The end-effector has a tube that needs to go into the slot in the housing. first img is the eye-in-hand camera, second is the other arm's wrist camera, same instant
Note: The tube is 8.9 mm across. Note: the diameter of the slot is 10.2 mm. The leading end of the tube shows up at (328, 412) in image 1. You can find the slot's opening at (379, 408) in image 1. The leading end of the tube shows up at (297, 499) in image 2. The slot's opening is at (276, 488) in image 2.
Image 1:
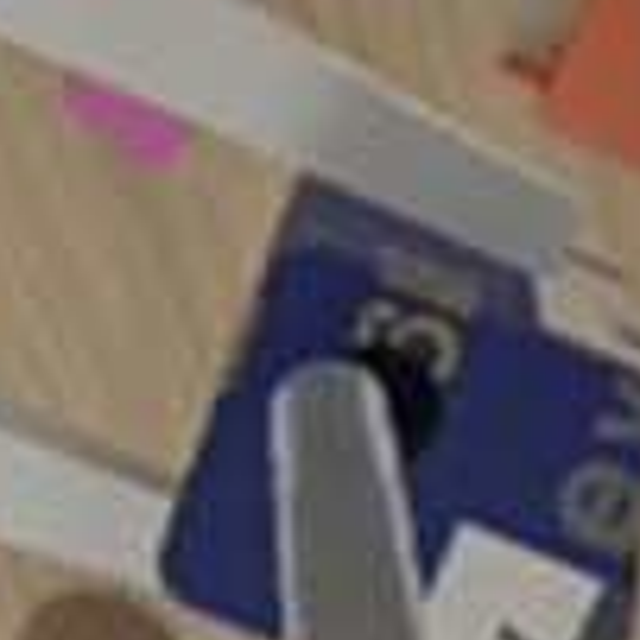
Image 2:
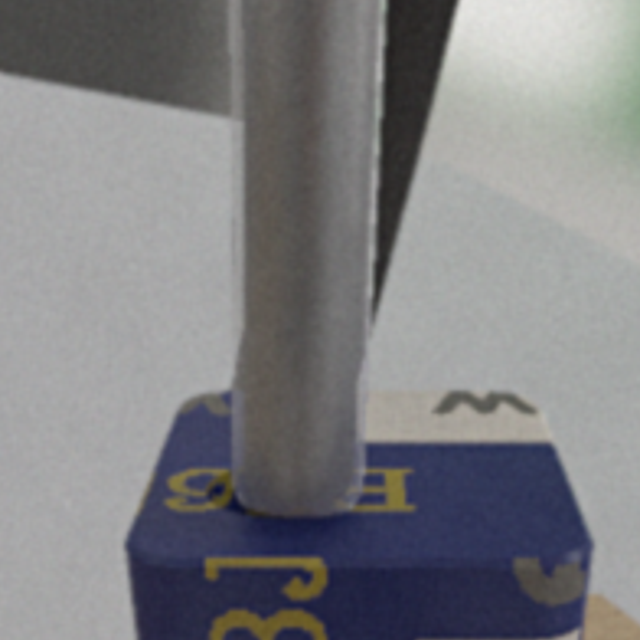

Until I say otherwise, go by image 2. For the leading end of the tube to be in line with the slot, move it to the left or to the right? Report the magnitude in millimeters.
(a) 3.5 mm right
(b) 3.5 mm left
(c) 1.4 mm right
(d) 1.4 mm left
d
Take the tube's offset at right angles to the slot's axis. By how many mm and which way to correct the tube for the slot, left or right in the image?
1.4 mm left
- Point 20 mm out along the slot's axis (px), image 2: (264, 184)
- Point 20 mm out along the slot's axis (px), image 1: (372, 485)
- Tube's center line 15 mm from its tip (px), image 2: (302, 267)
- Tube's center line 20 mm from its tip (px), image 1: (341, 512)
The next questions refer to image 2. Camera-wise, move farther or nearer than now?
Farther
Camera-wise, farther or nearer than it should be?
Nearer
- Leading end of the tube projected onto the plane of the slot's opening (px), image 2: (298, 508)
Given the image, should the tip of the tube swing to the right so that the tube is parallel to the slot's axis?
Yes
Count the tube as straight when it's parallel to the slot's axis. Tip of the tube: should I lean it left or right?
Right.
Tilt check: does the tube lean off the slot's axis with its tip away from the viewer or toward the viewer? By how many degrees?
6.3° toward
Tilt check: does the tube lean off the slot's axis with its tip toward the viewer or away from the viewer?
Toward
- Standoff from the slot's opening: 0.6 mm
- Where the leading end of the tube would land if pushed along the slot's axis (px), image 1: (328, 410)
